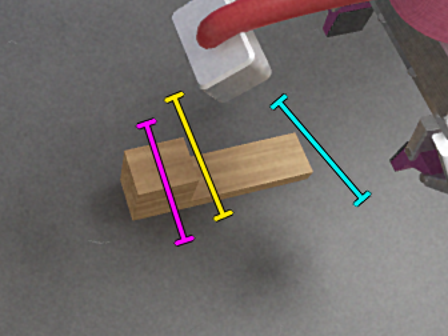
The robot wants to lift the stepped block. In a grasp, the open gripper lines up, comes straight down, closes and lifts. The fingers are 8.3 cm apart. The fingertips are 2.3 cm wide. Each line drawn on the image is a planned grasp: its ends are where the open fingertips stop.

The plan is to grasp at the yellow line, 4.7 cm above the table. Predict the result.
The fingers miss it, and close on air.
